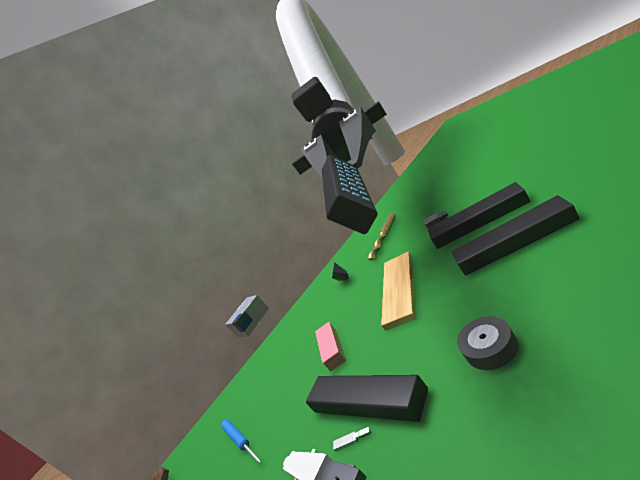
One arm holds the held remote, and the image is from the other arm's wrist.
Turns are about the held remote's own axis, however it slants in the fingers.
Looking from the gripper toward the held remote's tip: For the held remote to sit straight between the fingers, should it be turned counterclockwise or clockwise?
Counterclockwise
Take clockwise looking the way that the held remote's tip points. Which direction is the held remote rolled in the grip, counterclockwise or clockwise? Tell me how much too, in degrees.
30° clockwise
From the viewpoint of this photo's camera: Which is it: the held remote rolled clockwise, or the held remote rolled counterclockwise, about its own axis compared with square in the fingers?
Counterclockwise
